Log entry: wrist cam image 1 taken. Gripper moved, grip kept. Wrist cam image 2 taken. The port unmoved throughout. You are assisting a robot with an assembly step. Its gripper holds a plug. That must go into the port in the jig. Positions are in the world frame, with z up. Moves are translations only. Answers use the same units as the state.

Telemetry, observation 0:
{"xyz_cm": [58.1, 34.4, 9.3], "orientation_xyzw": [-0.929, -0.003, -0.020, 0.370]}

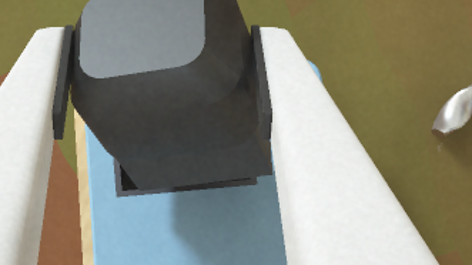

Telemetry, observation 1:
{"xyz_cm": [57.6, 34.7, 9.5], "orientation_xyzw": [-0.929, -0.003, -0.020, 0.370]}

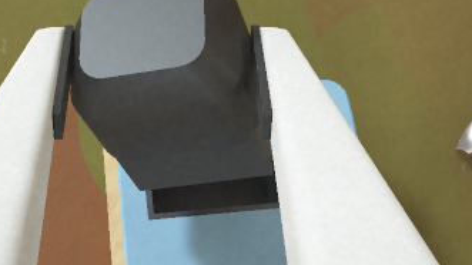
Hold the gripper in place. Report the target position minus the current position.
[0.0, 0.0, 0.0]
